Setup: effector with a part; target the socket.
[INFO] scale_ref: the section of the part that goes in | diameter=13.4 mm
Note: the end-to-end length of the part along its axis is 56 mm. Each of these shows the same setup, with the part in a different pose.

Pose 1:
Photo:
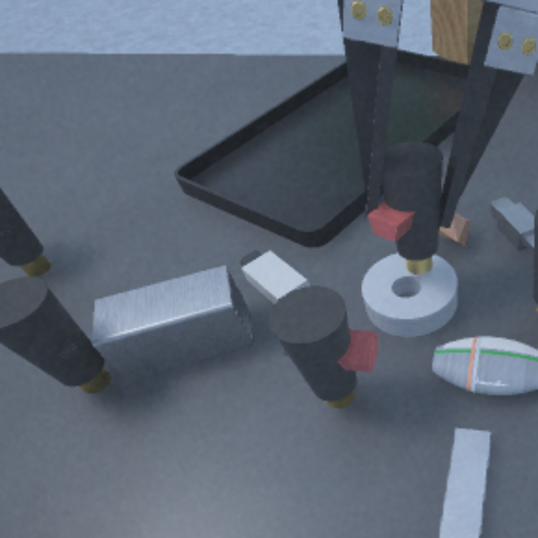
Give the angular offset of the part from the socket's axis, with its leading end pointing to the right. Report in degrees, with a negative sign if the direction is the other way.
0
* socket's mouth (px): (406,286)
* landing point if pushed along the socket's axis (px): (420,274)

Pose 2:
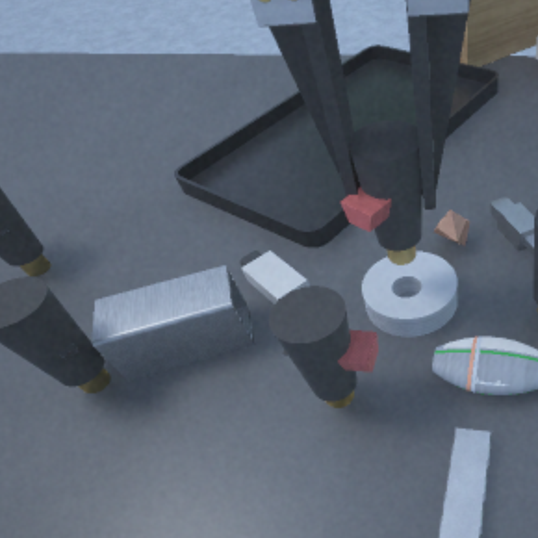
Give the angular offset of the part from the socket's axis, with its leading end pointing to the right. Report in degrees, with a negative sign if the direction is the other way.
0
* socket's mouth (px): (406,286)
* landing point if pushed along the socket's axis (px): (406,286)

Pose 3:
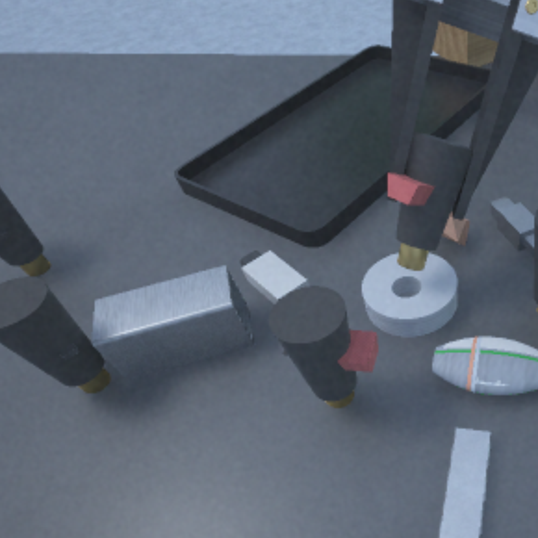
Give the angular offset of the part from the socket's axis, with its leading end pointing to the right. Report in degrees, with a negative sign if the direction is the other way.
-22
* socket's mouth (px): (406,286)
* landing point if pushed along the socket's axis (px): (413,287)
